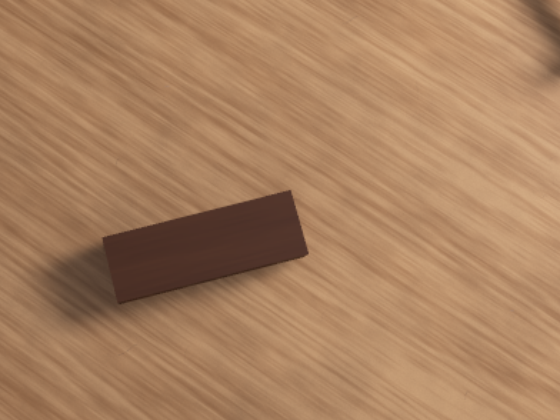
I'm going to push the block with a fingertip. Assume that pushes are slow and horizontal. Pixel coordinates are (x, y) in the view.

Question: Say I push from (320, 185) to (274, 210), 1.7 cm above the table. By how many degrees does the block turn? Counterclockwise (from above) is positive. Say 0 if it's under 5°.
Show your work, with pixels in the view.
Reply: In the view, it goes mostly left.
The center of mass is at (204, 247).
The push's line passes through the center of mass.
Pushing left, through the center of mass, slides it with almost no turn.
Answer: 0
